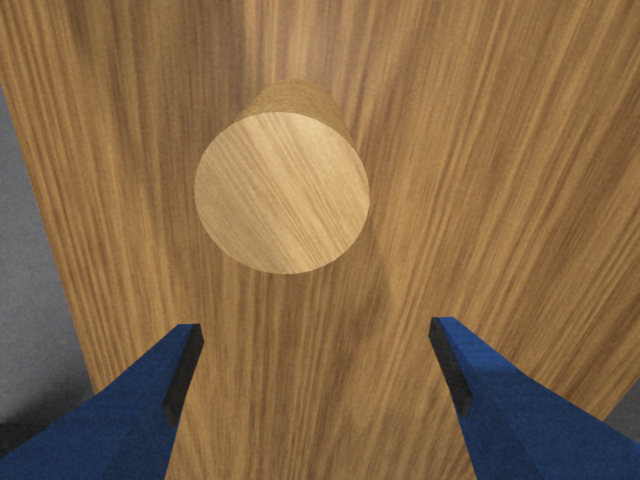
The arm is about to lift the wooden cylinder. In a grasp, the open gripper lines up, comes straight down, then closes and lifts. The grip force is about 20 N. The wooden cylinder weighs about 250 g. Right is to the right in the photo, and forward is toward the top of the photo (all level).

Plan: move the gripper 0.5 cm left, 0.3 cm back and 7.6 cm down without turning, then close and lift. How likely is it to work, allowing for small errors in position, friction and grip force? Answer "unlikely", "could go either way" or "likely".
could go either way
